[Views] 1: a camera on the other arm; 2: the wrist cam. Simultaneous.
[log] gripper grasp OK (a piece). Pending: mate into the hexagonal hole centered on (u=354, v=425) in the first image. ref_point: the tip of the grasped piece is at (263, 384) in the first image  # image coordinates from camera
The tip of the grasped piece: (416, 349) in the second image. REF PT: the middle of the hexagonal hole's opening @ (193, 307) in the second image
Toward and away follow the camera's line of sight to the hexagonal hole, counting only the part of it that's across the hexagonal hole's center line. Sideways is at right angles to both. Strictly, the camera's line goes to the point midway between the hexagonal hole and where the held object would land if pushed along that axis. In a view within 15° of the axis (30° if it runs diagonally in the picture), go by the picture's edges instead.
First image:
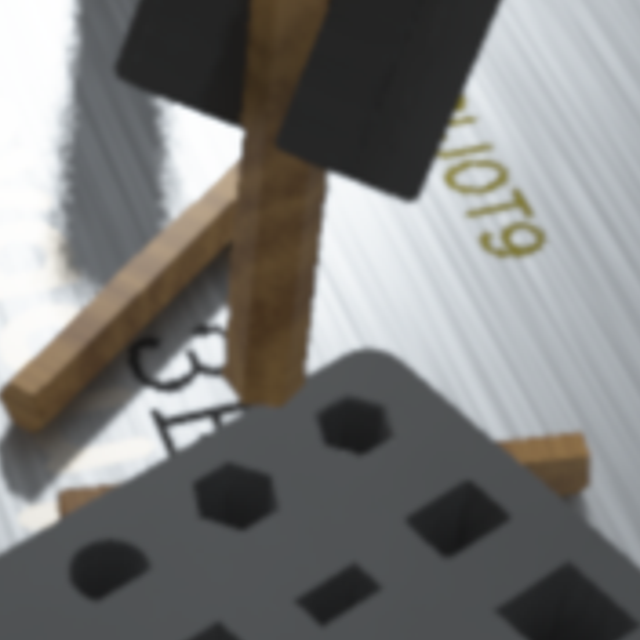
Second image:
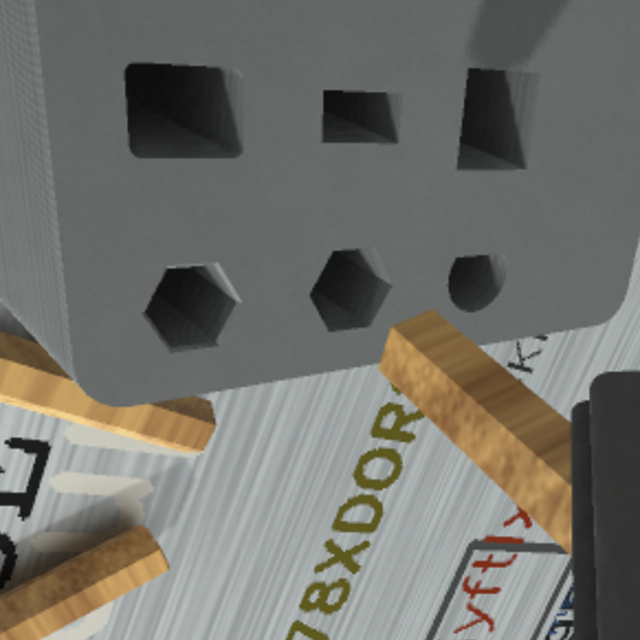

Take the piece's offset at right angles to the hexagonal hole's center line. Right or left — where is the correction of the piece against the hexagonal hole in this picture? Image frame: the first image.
Right
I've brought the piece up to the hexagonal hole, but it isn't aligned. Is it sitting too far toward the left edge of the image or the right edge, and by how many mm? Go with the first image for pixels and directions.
The left edge, 11.7 mm
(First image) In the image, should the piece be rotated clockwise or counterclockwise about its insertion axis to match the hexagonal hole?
clockwise
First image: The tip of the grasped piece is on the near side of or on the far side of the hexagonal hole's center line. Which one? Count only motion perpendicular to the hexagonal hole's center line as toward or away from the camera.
near side
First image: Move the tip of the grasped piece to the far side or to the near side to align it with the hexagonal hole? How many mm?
far side, 11.7 mm
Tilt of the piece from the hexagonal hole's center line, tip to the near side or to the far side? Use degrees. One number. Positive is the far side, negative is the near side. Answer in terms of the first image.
-6
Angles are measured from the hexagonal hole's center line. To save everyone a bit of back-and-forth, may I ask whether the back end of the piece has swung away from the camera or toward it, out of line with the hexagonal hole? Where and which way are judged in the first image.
Away
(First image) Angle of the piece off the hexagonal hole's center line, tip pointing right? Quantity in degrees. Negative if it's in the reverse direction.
-1
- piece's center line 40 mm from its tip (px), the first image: (291, 91)
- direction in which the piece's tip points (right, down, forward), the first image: [-0.08, 0.63, 0.77]
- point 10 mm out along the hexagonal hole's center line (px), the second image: (237, 343)
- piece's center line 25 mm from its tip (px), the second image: (552, 471)
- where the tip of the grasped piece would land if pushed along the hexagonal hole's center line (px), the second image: (328, 291)
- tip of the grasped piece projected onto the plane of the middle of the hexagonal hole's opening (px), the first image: (256, 484)
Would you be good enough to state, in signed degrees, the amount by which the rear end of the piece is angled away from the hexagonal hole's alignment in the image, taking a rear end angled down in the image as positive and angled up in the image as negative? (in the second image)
+6°
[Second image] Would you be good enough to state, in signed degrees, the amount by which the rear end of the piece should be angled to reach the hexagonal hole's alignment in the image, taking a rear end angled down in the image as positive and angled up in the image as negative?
-6°
